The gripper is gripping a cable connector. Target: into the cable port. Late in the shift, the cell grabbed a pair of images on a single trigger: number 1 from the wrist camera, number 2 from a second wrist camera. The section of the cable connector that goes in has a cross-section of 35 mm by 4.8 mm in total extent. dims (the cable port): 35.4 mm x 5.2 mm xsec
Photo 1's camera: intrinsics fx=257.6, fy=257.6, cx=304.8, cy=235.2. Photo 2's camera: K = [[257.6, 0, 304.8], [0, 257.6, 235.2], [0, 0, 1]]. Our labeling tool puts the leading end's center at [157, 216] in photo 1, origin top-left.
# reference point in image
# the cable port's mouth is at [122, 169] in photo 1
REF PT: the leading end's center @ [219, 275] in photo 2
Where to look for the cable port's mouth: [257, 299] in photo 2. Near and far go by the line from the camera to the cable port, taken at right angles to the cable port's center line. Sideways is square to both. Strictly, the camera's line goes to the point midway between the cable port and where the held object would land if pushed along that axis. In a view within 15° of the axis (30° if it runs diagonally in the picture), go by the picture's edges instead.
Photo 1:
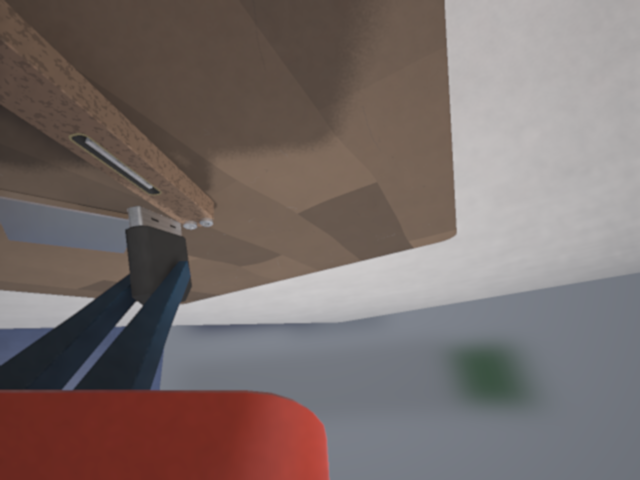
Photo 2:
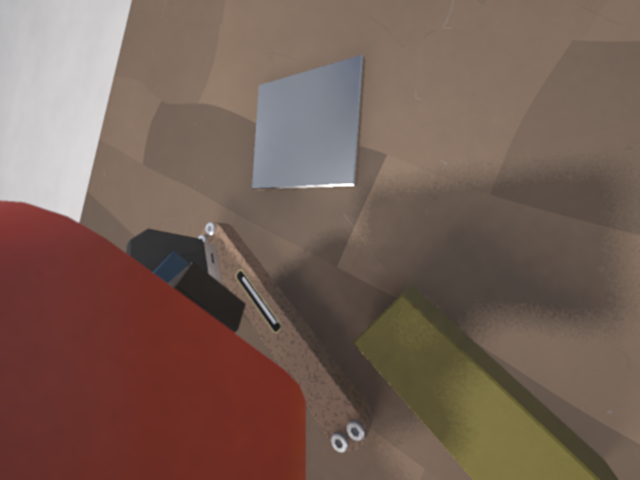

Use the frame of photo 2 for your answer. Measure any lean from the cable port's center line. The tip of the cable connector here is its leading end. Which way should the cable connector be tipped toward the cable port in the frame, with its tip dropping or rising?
rising
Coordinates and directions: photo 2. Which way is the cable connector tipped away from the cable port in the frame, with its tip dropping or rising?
dropping
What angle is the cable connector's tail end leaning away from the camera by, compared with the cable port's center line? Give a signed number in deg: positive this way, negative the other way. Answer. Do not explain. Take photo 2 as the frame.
11.4
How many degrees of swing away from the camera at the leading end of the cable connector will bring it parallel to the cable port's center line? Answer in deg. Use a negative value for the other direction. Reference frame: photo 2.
11.4
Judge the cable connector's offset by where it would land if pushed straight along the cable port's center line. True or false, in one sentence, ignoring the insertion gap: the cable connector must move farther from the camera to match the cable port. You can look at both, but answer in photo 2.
False, it must not move farther from the camera.
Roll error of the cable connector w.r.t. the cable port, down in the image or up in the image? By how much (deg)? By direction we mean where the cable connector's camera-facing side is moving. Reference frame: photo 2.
Down, 11.5 degrees
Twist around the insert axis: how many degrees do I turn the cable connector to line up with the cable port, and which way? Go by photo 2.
11.5°, counterclockwise
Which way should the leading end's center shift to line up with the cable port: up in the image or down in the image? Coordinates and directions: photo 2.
Down
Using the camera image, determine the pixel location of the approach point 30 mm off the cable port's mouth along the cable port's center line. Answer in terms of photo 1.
[106, 244]
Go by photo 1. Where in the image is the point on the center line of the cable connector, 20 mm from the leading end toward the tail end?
[163, 263]
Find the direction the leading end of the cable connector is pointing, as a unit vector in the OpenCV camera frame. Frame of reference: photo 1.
[-0.19, -0.97, 0.12]
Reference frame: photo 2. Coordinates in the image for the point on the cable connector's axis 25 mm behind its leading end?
[162, 270]
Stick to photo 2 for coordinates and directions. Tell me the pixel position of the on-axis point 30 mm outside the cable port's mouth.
[205, 314]
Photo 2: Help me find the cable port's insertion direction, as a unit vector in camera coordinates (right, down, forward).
[0.49, 0.03, 0.87]
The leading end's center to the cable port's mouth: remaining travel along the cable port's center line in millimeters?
11 mm
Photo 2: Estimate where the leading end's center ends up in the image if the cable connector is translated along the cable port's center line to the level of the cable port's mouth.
[235, 273]
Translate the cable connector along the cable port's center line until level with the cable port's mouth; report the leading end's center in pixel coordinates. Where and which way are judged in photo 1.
[160, 194]
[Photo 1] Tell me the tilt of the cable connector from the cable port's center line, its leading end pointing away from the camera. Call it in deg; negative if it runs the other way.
-10.2
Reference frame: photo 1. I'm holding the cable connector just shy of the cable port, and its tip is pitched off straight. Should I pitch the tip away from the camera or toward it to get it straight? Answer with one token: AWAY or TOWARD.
AWAY
